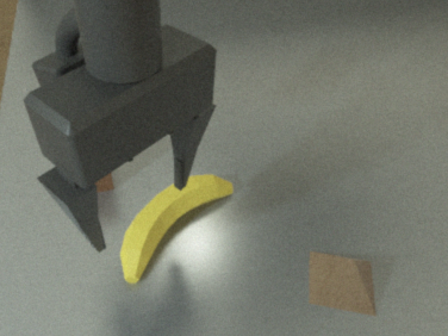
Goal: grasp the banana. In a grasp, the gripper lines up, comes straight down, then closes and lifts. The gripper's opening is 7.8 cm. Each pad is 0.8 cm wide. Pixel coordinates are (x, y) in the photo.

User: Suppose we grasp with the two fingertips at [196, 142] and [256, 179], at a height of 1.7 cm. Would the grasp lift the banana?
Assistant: No.
